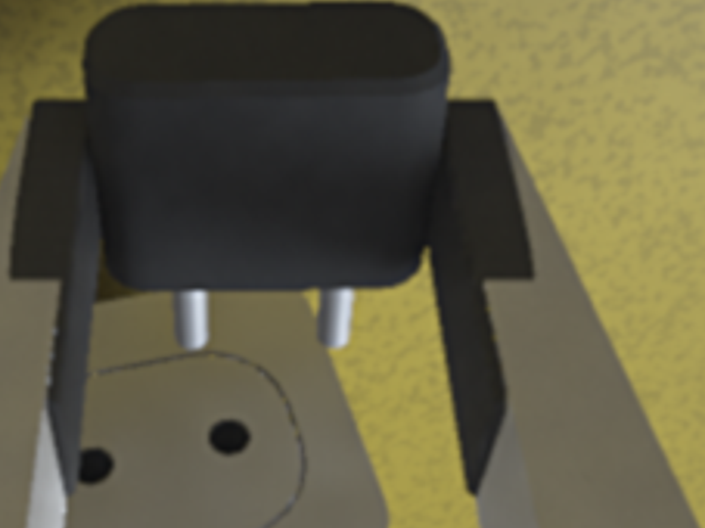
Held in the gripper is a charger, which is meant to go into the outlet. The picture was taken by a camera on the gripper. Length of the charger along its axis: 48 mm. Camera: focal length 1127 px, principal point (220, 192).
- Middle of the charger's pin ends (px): (261, 338)
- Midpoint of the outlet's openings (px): (161, 451)
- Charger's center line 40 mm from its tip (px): (264, 100)
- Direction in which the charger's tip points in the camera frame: [0.02, 0.75, 0.66]
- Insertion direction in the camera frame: [0.01, 0.71, 0.71]
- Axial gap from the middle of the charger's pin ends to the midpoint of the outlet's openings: 12 mm
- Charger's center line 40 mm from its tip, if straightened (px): (268, 113)
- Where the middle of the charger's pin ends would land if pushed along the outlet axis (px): (260, 389)

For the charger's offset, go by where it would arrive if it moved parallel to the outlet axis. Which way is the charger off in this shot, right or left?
It's off to the right.

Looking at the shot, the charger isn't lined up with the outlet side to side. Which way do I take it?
Left

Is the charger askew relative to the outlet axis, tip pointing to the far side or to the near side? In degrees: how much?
Near side, 3.5 deg

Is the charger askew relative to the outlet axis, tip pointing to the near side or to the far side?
Near side

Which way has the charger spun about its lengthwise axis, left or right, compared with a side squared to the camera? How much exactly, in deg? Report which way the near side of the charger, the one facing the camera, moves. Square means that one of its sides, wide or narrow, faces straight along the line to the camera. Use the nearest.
Right, 2.1 deg

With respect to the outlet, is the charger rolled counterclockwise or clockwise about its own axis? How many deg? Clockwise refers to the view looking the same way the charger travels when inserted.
Clockwise, 13.5 deg

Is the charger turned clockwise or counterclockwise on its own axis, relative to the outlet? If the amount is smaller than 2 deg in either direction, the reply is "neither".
Clockwise

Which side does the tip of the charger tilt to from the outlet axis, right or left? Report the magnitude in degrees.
Right, 0.5 deg

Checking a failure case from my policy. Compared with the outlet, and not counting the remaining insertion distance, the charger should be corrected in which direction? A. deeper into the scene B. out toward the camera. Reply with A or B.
B

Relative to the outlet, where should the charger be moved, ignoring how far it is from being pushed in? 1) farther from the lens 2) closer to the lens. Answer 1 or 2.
2
